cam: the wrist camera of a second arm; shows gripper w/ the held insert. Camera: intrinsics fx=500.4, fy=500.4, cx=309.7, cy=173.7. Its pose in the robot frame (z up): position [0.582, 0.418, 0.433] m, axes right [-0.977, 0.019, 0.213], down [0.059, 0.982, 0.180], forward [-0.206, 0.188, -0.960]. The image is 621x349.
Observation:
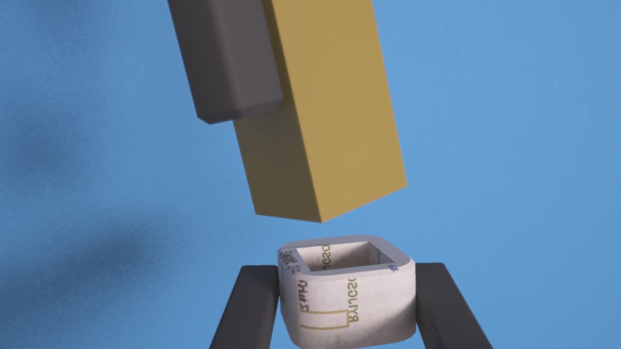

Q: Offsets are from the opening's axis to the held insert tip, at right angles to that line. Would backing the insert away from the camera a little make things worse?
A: No
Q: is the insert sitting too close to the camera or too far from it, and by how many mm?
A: too close to the camera, 32.5 mm
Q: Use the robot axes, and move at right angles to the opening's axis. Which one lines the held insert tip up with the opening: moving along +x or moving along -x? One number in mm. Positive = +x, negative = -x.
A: -10.4
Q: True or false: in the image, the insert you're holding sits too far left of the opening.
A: True
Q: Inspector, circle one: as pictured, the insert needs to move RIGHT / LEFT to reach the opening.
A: Right
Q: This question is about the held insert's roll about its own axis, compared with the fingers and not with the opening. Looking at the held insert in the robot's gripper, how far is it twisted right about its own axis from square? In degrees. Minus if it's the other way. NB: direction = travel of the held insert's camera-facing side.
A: -17
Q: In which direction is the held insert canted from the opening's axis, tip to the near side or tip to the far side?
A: Far side
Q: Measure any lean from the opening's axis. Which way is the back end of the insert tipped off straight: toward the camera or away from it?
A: The back end is tipped toward the camera.
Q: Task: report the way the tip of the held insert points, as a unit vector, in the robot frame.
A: [-0.19, 0.98, 0.06]
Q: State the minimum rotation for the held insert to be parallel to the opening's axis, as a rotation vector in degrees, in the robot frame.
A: [0, 1, -10]
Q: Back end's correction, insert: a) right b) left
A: a
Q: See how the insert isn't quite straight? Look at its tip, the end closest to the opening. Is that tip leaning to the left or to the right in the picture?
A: Right
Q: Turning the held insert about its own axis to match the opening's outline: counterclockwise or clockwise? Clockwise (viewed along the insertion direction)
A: Clockwise
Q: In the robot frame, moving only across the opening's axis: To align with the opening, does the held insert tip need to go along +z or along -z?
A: -z
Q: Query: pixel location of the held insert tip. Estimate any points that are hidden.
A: (329, 200)
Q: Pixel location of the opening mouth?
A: (342, 255)
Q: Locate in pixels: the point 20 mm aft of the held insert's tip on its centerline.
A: (305, 90)
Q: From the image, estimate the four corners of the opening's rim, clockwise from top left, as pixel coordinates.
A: (296, 248), (368, 241), (395, 262), (311, 271)
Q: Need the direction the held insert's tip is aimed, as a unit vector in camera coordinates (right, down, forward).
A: [0.22, 0.96, 0.16]
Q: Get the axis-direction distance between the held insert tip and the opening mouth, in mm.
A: 19.9
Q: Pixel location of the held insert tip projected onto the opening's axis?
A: (339, 175)
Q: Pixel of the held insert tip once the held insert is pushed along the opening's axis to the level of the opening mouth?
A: (334, 306)
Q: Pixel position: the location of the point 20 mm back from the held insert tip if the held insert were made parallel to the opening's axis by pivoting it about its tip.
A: (324, 87)
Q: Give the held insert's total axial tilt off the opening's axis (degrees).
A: 10
